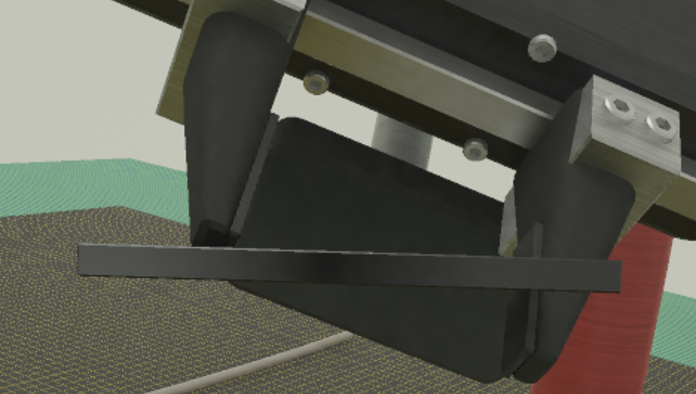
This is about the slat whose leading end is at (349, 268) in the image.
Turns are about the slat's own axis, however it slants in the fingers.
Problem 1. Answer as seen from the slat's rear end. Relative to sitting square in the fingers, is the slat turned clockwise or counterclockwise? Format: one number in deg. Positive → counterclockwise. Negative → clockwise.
-20

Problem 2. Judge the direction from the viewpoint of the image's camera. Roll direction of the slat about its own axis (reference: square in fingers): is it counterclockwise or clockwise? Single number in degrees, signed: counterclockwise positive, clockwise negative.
20

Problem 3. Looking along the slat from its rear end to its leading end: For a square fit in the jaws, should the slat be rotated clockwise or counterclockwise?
Counterclockwise
